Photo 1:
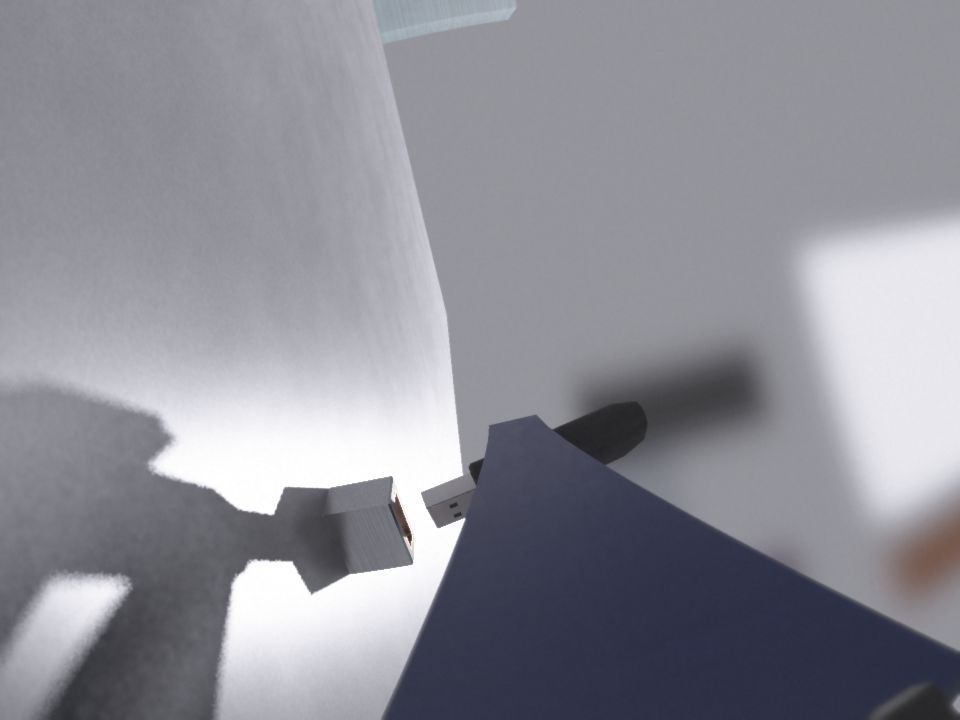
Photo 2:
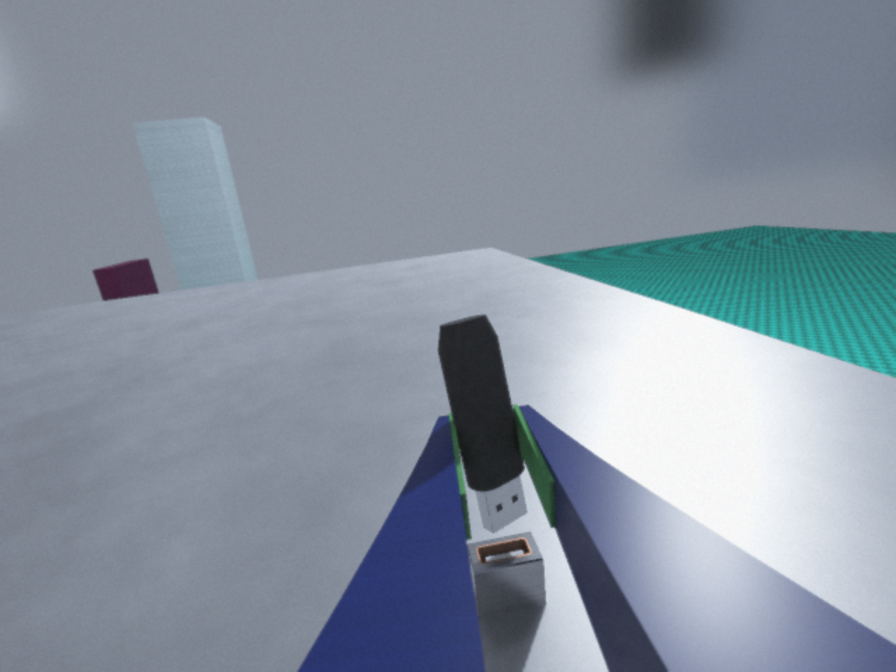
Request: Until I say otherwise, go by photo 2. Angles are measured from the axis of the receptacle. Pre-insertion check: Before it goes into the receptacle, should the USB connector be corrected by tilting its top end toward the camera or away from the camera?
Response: Its top end should be tilted 10° toward the camera.
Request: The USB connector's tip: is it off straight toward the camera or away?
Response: Toward, by 10°.
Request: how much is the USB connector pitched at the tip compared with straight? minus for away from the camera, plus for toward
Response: +10°
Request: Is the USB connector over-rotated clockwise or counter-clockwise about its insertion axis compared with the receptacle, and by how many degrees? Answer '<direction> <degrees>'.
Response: counter-clockwise 26
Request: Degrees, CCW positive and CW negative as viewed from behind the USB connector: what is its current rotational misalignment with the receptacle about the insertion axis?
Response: 26°
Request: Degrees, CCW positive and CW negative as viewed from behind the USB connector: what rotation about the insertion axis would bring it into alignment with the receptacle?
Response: -26°
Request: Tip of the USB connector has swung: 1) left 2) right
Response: 2
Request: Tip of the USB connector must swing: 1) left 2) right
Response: 1
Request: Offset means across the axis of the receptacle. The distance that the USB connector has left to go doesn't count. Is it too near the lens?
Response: No
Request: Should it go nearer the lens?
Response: Yes
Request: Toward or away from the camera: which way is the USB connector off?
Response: Away from the camera
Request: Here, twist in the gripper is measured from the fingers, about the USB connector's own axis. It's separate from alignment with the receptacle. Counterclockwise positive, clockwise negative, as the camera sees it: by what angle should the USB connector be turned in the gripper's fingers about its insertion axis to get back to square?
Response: -30°
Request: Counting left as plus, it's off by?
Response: -1 mm
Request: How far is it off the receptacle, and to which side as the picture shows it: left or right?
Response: 1 mm to the right
